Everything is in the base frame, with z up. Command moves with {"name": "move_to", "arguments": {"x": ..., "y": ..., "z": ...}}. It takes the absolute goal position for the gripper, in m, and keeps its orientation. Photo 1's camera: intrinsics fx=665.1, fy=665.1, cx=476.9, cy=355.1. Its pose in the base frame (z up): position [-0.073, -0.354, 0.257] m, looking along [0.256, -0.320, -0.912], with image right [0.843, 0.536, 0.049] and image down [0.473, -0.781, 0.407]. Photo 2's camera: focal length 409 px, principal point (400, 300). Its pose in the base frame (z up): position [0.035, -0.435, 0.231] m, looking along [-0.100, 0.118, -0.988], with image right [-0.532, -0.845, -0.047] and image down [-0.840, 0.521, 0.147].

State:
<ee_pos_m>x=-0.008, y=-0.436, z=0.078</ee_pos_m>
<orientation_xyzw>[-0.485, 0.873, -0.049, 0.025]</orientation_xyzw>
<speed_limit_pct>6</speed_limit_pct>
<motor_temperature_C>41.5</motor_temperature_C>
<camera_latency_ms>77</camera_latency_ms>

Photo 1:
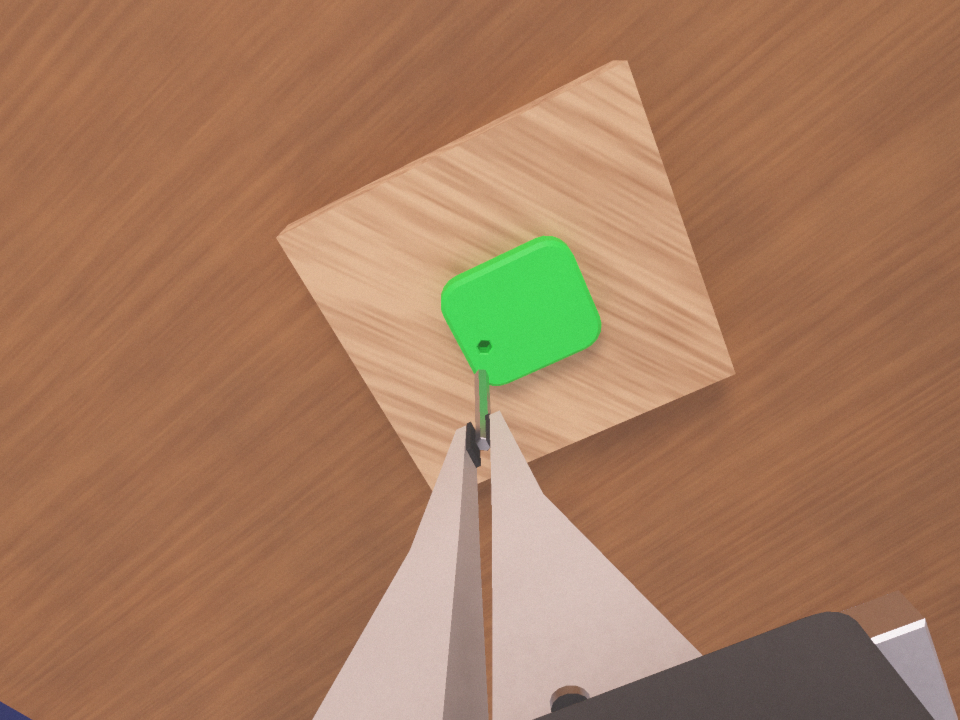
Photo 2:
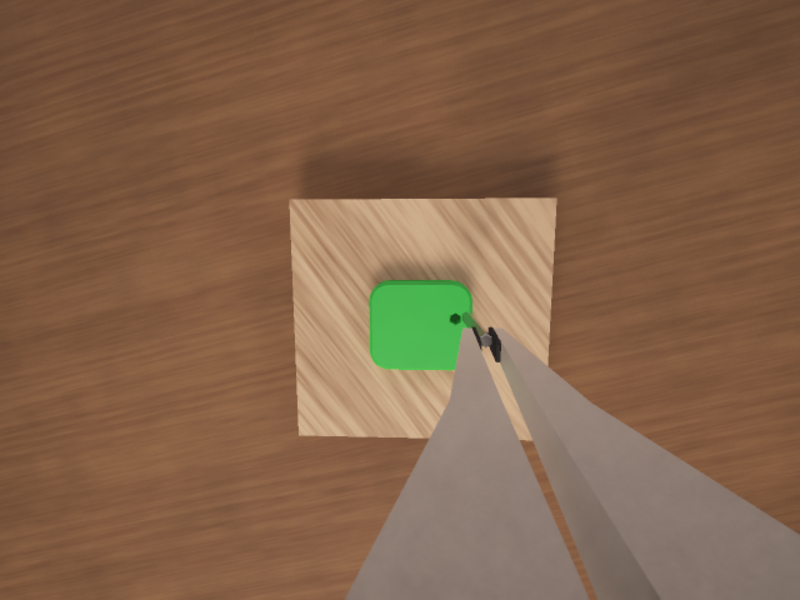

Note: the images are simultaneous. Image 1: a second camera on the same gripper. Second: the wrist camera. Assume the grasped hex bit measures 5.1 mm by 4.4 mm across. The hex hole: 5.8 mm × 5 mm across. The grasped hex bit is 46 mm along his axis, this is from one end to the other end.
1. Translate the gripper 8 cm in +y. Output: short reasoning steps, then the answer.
Now at x=-0.008, y=-0.436, z=0.078
Move by x=0.000, y=0.080, z=0.000
x: -0.008 + 0.000 = -0.008
y: -0.436 + 0.080 = -0.356
z: 0.078 + 0.000 = 0.078
=> {"name": "move_to", "arguments": {"x": -0.008, "y": -0.356, "z": 0.078}}
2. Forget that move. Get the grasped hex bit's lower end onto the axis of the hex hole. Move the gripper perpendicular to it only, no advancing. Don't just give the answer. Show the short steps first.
Now at x=-0.008, y=-0.436, z=0.078
Move by x=-0.001, y=0.005, z=0.000
x: -0.008 - 0.001 = -0.009
y: -0.436 + 0.005 = -0.431
z: 0.078 + 0.000 = 0.078
=> {"name": "move_to", "arguments": {"x": -0.009, "y": -0.431, "z": 0.078}}
